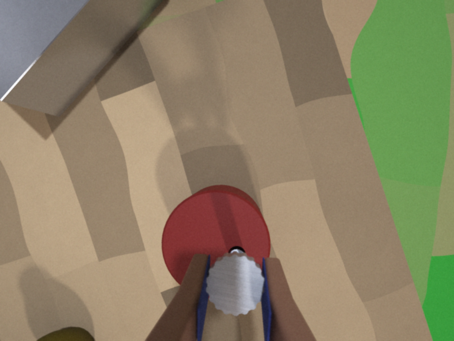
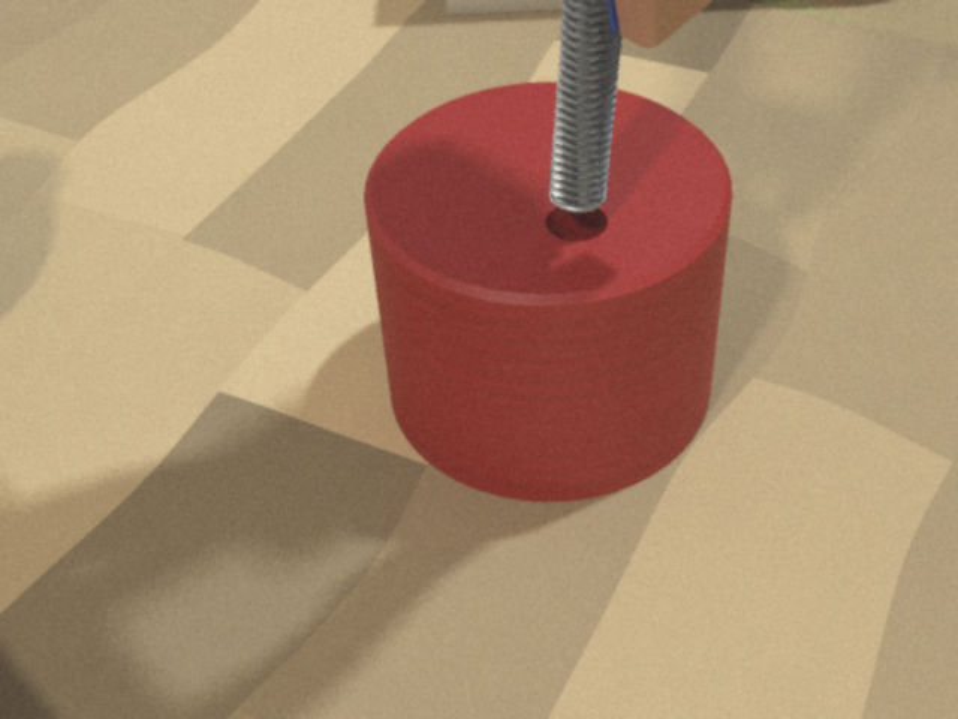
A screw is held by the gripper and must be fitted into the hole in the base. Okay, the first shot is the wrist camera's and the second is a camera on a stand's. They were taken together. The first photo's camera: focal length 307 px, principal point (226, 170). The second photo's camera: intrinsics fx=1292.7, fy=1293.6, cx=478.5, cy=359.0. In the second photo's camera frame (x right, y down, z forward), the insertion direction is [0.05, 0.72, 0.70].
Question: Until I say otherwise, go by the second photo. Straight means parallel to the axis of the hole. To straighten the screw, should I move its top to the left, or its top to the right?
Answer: Top to the left

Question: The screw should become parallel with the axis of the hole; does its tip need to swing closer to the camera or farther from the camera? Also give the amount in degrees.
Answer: Farther, 4 degrees

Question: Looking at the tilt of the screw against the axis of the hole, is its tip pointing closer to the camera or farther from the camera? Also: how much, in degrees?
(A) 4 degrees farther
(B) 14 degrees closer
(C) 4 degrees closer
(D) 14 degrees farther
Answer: C

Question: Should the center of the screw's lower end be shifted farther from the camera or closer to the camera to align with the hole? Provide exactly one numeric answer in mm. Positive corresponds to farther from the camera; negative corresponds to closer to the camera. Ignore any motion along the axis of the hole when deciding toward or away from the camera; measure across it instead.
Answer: 0.1

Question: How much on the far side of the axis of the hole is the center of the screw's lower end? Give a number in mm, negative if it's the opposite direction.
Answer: -0.1
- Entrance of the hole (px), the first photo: (236, 254)
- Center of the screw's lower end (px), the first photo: (236, 257)
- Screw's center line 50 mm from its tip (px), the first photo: (235, 280)
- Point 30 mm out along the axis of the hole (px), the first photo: (236, 272)
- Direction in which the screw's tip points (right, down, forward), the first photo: [0.04, 0.09, 1.00]
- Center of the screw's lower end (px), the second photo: (576, 197)
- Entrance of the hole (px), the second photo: (576, 221)
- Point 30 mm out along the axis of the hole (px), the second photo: (577, 71)
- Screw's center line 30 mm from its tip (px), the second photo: (591, 34)
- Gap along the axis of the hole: 5.3 mm
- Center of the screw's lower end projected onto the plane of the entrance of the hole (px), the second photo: (576, 222)
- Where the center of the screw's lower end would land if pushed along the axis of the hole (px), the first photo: (236, 254)
